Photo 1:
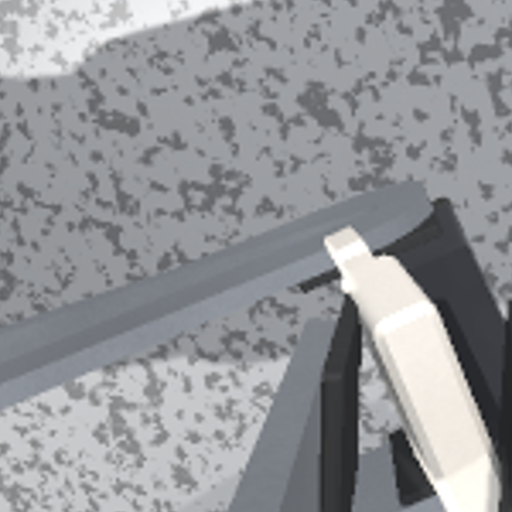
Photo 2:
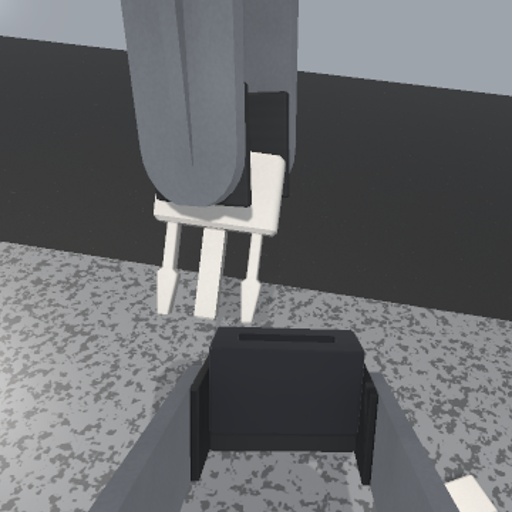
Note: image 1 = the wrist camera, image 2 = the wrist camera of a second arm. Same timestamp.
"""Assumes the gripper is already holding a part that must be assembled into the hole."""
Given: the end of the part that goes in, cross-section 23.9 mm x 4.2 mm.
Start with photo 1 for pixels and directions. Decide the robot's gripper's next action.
Swing the part's rear end 11° left and 3° closer to the camera, pivoting on its tip. Roll it 3° counterclockwise, as seen from its rear end. Move the part 12 mm right and 17 mm farther from the camera. Then guide it straight in.
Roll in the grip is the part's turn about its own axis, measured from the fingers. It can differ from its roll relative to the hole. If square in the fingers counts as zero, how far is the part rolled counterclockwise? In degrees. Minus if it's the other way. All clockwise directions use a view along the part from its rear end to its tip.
24
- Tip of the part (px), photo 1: (366, 298)
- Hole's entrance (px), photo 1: (462, 373)
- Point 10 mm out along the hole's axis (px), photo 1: (470, 402)
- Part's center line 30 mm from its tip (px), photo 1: (425, 389)
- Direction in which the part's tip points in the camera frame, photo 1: [-0.32, -0.24, 0.92]
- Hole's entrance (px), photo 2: (287, 338)
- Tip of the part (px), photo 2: (205, 318)
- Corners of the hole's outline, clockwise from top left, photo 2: (238, 333), (334, 336), (337, 342), (237, 340)
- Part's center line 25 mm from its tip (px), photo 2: (218, 211)
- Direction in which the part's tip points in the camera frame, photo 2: [-0.13, 0.99, 0.06]
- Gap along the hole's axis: 7 mm
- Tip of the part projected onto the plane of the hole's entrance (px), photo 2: (205, 345)
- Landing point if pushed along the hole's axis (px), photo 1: (364, 282)
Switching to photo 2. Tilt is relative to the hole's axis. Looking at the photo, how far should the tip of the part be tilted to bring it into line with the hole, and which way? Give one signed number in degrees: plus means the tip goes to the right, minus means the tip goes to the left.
6°
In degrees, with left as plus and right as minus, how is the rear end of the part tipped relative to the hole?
-6°
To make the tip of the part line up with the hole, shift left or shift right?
Right
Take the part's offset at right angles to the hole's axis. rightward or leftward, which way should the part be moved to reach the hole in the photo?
rightward
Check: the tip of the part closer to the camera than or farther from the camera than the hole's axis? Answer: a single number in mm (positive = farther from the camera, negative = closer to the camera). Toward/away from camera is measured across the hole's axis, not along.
-6
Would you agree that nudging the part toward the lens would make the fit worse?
Yes
